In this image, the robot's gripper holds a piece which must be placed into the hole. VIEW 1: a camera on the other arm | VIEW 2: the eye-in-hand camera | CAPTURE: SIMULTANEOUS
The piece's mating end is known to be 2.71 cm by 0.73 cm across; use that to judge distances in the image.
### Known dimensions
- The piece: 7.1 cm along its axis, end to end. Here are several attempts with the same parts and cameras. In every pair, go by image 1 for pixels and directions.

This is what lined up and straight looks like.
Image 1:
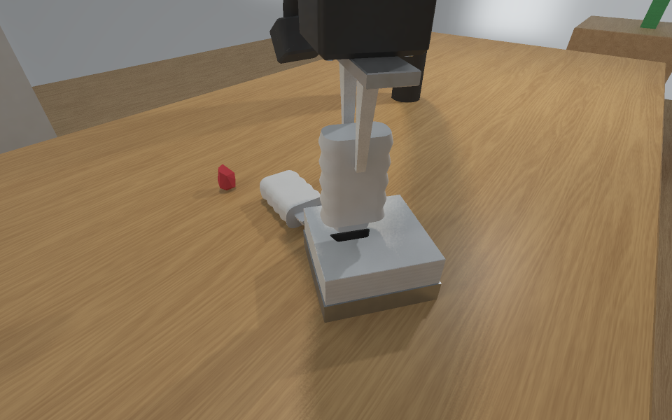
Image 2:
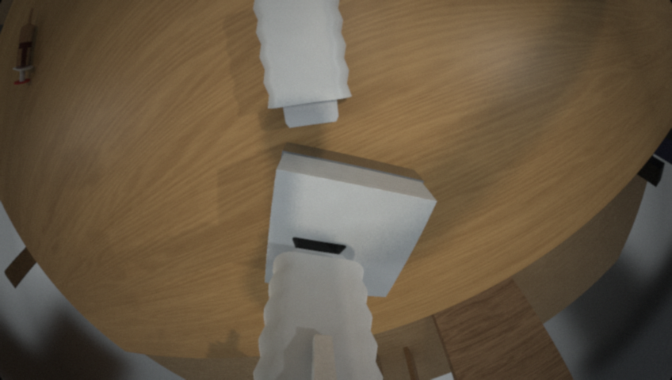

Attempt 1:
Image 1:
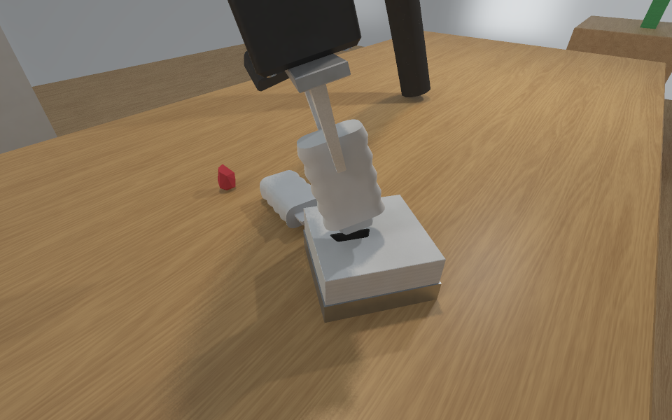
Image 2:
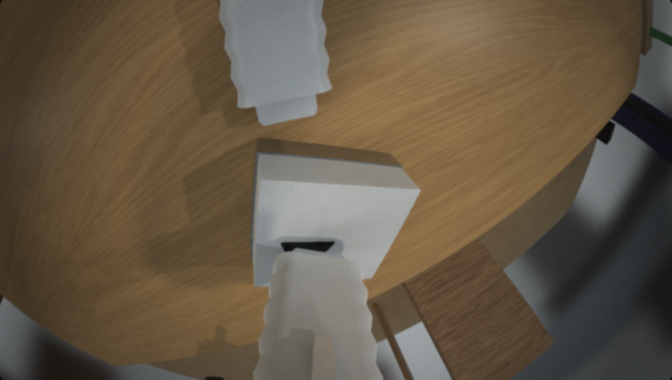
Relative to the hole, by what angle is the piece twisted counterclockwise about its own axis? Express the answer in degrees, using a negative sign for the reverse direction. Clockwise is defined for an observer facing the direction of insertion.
0.0
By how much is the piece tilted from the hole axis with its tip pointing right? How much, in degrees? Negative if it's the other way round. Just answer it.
+16.2
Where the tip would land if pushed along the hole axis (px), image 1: (357, 234)

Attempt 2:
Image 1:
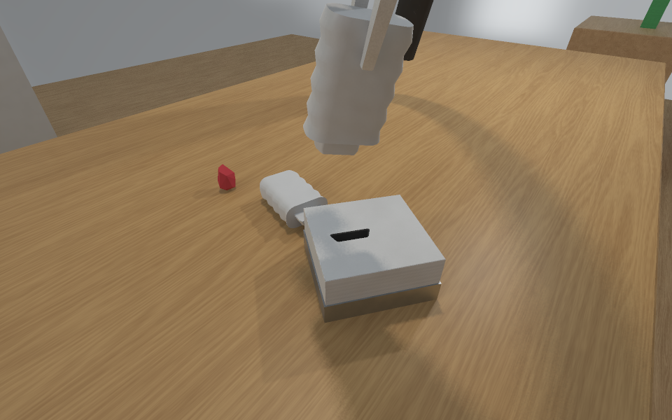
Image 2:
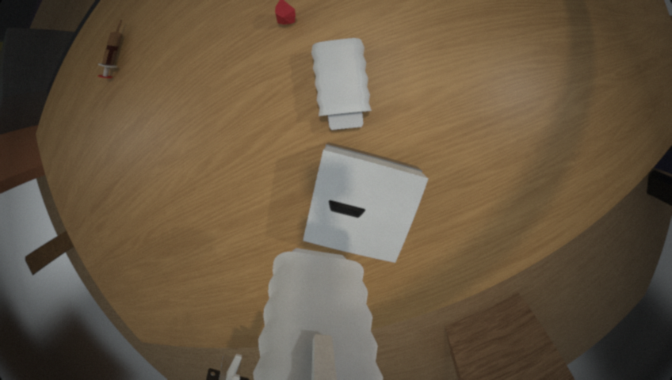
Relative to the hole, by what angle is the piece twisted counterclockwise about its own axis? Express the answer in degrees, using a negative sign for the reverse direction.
0.0
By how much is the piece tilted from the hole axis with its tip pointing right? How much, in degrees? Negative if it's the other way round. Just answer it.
-11.2
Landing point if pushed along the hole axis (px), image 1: (336, 238)

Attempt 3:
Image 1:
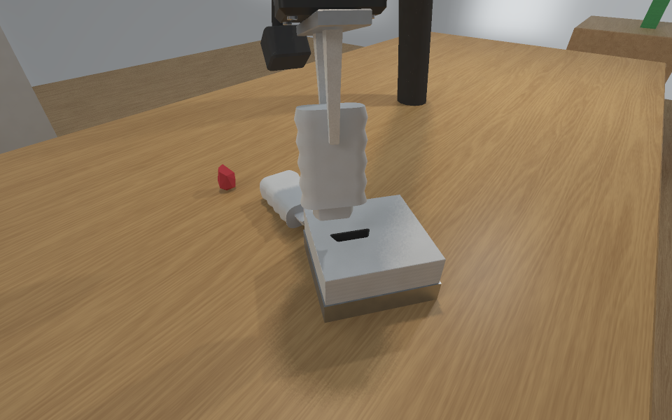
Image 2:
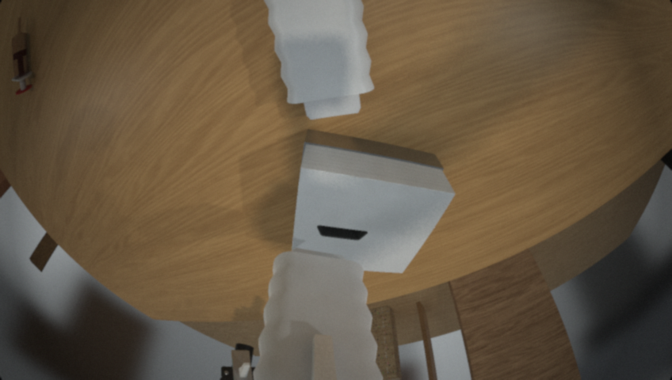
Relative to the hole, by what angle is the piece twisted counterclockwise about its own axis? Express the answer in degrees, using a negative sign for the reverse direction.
-3.6
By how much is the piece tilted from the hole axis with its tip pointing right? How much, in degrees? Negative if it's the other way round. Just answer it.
+2.5
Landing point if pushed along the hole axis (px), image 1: (334, 237)

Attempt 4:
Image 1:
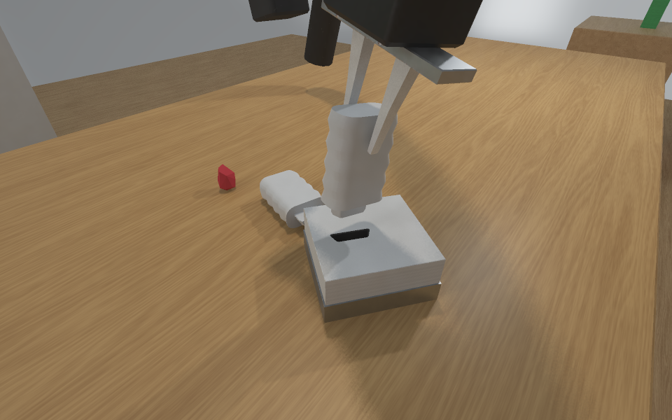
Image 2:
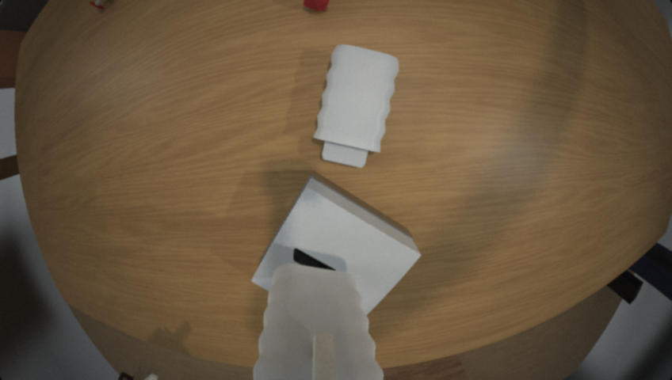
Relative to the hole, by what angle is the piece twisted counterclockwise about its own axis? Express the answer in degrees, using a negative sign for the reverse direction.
+18.0
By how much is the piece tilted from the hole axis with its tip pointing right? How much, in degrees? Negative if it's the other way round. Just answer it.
-4.9
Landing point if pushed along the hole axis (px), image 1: (349, 230)
